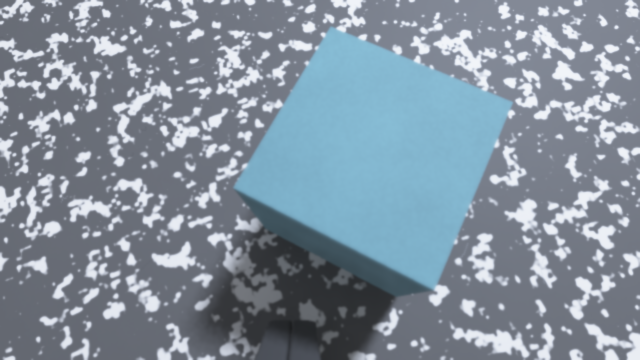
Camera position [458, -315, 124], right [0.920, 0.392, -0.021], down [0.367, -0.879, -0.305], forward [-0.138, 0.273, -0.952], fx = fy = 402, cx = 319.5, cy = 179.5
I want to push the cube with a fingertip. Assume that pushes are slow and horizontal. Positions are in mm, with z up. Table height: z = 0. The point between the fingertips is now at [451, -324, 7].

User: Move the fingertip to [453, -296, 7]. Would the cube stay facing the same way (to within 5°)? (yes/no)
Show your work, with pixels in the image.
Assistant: The push goes from [292, 327] to [337, 238].
In the image, it goes mostly up.
The center of mass is at [367, 176]. Projected to the push's height, it's at [362, 192].
The push's line passes through the center of mass.
Pushing up, through the center of mass, slides it with almost no turn.
Answer: yes
